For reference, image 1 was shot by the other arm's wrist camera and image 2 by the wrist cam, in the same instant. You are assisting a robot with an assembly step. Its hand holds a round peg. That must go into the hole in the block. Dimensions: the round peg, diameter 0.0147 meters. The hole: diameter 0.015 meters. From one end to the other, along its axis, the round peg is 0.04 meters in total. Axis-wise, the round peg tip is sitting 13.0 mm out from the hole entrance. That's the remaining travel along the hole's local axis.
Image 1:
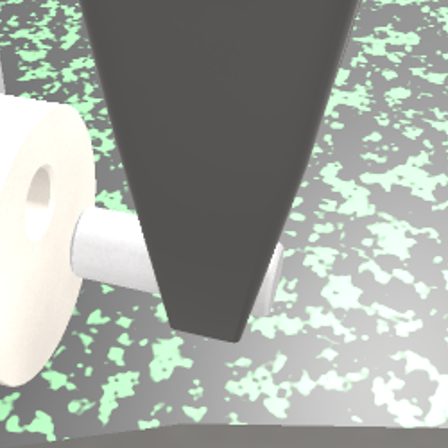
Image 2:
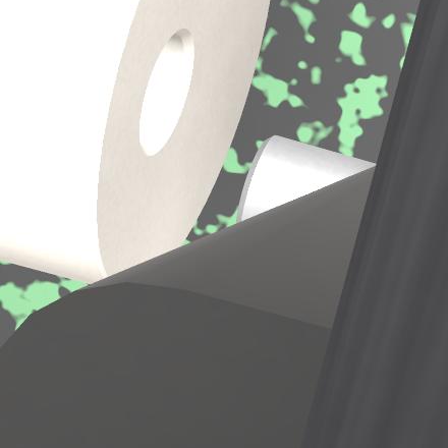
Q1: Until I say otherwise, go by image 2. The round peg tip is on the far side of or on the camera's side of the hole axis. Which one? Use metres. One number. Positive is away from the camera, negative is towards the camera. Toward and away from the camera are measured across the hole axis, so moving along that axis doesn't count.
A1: 0.0034

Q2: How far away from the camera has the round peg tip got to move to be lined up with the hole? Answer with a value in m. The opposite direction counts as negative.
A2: -0.0034
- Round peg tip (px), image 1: (81, 241)
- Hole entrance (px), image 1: (40, 202)
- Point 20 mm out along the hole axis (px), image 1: (128, 219)
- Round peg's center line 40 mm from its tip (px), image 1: (274, 280)
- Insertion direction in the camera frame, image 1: [-0.94, -0.22, 0.26]
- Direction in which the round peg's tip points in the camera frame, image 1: [-0.94, -0.22, 0.26]
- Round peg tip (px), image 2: (253, 186)
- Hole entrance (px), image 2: (168, 92)
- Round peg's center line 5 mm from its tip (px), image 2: (290, 197)
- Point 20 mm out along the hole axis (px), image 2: (321, 136)
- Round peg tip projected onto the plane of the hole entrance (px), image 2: (155, 159)
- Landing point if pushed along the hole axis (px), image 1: (23, 229)
